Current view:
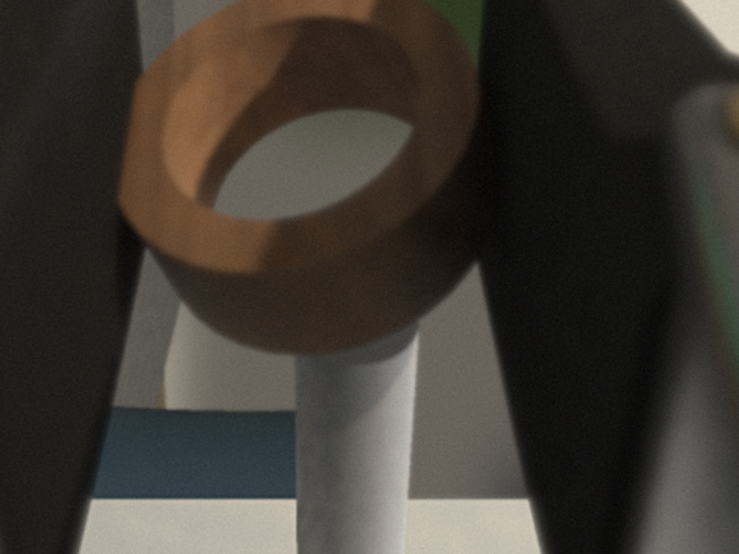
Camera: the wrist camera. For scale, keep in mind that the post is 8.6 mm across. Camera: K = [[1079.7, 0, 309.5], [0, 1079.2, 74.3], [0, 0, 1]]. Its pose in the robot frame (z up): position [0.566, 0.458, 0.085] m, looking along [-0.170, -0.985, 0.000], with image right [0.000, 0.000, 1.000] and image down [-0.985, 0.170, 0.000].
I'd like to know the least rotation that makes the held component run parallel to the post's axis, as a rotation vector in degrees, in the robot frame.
[5, -14, -16]
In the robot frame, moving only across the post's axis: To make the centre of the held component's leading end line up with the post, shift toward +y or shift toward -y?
-y
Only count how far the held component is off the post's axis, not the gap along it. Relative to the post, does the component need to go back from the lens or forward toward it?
Back from the lens, 3 mm.
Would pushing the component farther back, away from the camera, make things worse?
No
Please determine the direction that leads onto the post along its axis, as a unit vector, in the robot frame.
[-0.94, -0.34, 0.00]
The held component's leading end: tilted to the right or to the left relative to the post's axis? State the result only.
right
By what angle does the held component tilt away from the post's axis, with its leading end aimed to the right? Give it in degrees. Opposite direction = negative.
14
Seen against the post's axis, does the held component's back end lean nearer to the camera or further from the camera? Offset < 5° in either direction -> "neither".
nearer
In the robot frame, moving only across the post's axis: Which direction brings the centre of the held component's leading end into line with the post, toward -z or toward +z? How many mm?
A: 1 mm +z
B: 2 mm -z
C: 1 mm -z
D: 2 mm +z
D
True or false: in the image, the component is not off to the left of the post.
False
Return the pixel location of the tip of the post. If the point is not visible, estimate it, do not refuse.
(356, 319)
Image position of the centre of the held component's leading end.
(326, 201)
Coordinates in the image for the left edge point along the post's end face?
(294, 318)
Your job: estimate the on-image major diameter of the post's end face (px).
124
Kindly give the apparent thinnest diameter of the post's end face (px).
85
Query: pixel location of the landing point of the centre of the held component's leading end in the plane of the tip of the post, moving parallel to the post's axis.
(325, 354)
